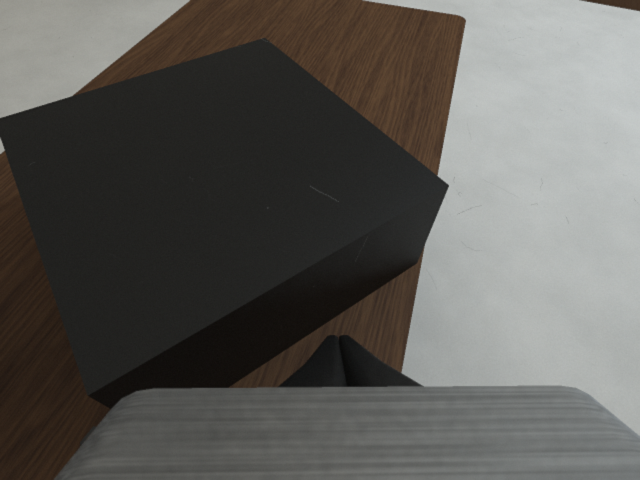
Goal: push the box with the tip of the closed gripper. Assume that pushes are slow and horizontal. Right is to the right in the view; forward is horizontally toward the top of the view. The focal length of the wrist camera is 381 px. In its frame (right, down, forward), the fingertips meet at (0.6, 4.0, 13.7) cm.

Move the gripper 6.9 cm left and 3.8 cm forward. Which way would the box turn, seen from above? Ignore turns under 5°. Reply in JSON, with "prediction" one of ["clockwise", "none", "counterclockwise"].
{"prediction": "clockwise"}
